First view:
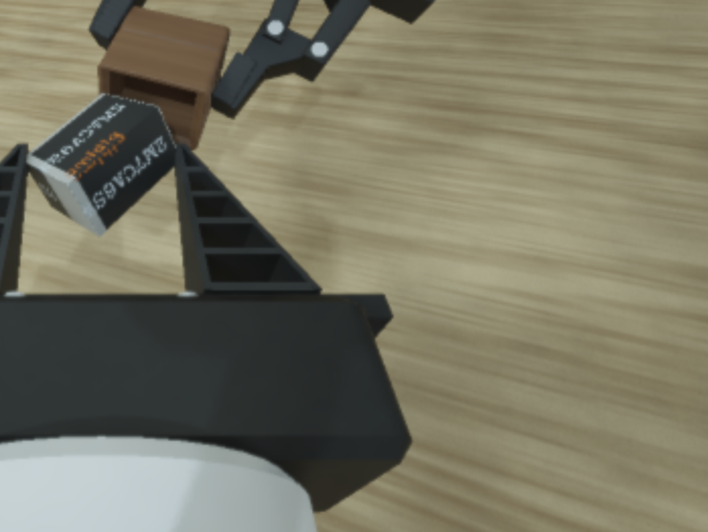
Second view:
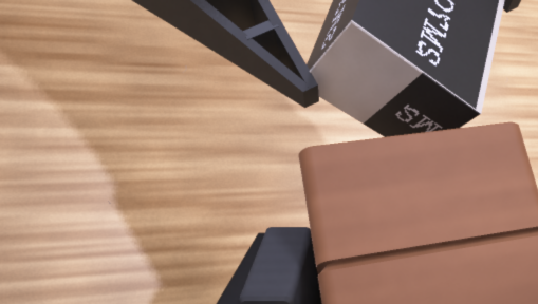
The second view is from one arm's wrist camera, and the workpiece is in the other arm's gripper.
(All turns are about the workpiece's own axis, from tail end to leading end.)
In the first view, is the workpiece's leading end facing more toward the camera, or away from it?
Away
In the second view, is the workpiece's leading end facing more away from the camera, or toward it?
Toward
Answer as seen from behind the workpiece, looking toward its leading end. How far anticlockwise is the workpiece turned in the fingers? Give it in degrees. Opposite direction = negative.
+35
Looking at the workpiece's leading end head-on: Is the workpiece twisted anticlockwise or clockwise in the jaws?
Clockwise
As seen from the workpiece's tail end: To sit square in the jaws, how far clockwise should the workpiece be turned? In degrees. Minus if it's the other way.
+35
